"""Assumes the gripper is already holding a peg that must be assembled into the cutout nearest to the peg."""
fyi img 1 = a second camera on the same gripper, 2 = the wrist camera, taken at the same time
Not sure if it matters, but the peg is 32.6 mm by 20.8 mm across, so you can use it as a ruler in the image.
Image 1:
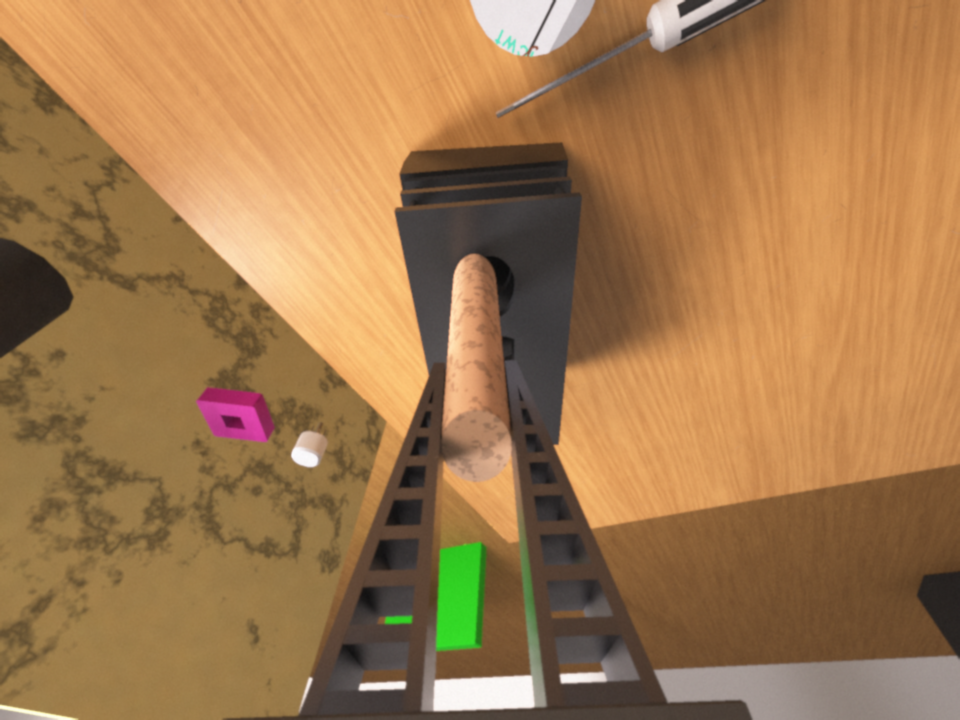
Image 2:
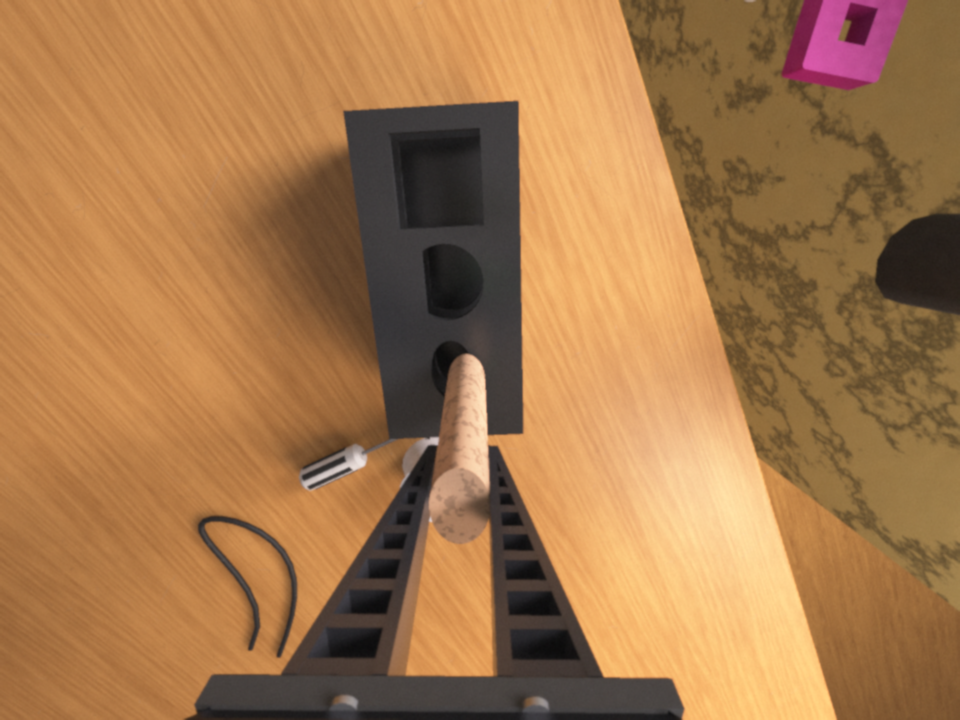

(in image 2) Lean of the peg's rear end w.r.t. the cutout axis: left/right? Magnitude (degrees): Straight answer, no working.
right, 1.4°
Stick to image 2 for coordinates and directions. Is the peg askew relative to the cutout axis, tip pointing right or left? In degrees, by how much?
left, 1.4°
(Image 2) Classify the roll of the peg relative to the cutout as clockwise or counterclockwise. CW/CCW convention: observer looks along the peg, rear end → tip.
clockwise
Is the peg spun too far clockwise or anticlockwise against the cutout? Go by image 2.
clockwise
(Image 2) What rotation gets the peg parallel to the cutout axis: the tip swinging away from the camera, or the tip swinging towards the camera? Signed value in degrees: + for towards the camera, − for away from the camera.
-2.5
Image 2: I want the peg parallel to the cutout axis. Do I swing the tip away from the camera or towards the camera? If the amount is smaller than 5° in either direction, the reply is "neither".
neither
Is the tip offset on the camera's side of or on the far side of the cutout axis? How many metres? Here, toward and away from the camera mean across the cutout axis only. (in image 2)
far side, 0.0032 m
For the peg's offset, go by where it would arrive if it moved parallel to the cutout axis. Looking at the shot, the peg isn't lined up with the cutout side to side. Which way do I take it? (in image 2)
Left
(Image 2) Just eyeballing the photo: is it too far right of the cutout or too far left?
It's too far right.
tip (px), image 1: [474, 285]
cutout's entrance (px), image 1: [491, 289]
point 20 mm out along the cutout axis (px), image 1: [493, 311]
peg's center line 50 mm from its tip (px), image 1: [475, 346]
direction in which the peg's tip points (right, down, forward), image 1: [-0.01, -0.62, 0.78]
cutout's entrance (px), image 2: [452, 371]
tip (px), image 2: [466, 380]
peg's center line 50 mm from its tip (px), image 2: [463, 428]
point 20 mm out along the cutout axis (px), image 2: [449, 384]
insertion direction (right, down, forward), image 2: [0.01, -0.34, 0.94]
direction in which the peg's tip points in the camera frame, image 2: [-0.01, -0.38, 0.93]
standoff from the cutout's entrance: 0.0036 m
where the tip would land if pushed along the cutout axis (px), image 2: [466, 378]
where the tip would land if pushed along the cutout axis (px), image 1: [474, 281]
